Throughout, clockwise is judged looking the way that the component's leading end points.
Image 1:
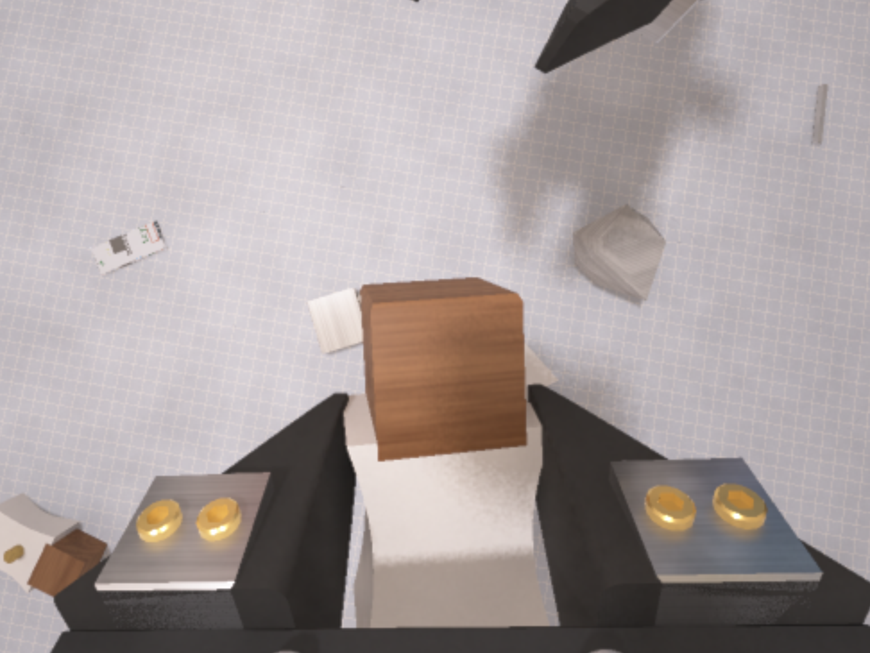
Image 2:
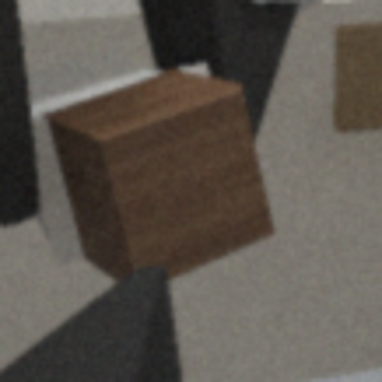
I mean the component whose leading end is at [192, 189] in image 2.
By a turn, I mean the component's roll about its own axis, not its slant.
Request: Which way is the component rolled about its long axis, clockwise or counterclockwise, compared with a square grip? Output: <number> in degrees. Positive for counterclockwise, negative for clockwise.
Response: -12.0
